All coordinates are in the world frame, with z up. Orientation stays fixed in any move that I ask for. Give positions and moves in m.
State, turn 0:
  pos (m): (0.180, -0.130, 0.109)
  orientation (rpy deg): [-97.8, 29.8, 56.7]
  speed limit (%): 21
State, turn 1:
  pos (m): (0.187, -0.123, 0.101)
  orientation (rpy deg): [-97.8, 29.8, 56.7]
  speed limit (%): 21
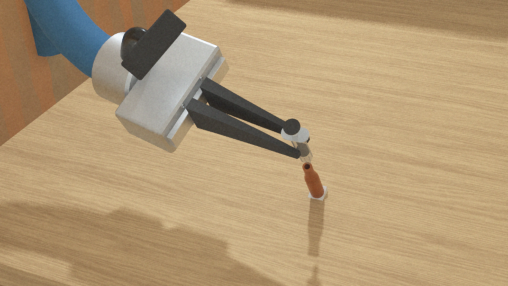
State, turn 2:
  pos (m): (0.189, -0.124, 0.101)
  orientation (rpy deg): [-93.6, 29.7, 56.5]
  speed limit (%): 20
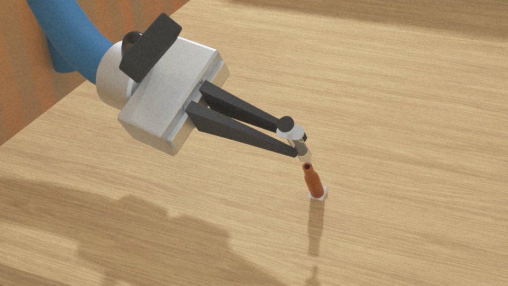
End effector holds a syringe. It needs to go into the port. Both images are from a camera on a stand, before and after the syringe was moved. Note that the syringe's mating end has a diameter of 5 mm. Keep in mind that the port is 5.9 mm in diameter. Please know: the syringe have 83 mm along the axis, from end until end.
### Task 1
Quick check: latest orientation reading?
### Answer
[-93.6, 29.7, 56.5]

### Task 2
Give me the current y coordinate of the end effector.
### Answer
-0.124 m
